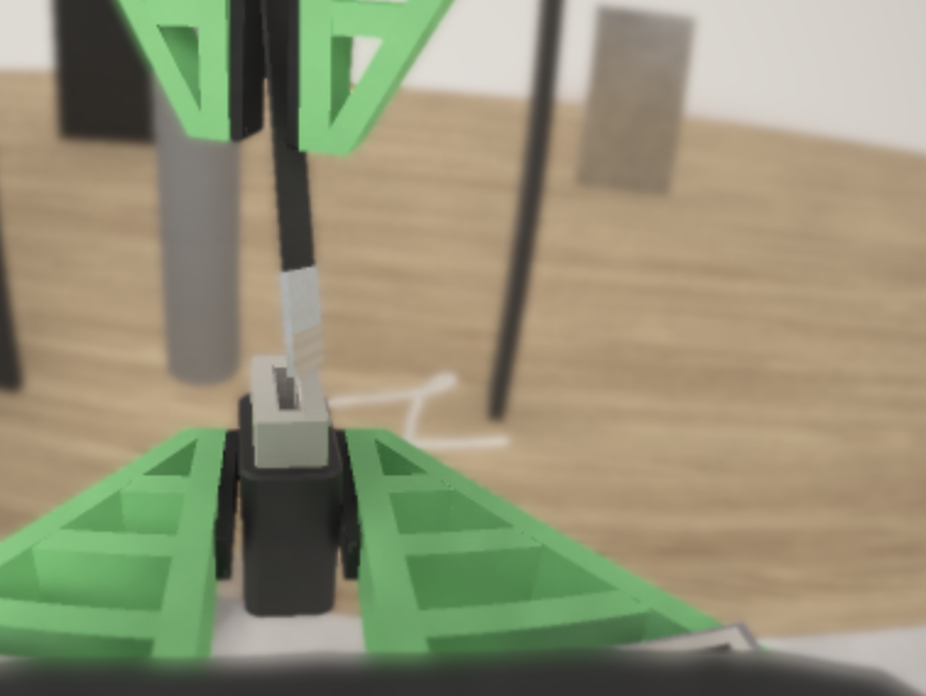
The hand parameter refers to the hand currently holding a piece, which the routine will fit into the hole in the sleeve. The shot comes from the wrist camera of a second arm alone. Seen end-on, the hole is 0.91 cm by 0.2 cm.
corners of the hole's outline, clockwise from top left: (274, 365), (293, 364), (301, 408), (279, 409)
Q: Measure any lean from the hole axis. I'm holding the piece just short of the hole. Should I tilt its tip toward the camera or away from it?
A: Away from the camera.
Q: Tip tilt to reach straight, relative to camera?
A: 17° away from the camera.
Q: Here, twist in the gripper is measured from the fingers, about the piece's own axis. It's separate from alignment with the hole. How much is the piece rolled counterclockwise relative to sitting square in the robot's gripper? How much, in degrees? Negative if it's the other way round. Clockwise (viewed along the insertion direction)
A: -2
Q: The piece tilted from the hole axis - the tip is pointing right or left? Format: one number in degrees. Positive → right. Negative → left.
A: 5
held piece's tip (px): (306, 368)
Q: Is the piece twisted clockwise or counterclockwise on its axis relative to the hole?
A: clockwise
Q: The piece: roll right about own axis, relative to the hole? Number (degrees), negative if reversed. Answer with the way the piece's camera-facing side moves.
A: -26
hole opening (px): (287, 385)
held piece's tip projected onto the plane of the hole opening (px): (306, 378)
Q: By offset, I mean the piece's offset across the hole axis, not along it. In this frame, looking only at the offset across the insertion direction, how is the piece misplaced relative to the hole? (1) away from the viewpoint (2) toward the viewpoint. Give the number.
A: 1
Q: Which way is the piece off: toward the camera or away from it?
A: Away from the camera, 1.5 mm.
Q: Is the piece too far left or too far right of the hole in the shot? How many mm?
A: Right, 1.9 mm
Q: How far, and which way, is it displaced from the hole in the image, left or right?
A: 1.9 mm right
